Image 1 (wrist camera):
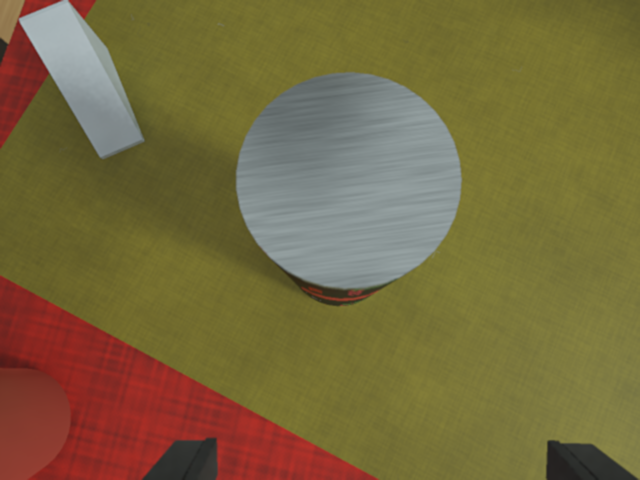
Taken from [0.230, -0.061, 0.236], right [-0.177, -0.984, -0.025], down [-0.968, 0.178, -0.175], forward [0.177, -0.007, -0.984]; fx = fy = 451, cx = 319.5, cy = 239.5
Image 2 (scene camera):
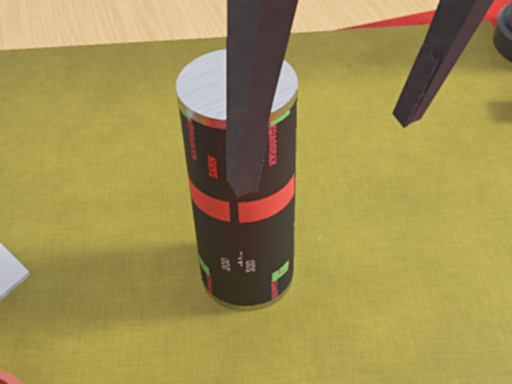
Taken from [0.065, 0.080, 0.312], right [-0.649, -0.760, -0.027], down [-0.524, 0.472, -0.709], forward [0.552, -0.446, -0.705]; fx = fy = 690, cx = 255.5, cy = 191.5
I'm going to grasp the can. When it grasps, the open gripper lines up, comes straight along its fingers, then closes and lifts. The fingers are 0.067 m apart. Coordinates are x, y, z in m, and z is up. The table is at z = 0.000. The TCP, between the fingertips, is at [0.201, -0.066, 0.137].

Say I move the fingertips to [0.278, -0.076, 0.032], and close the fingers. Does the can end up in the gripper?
Yes
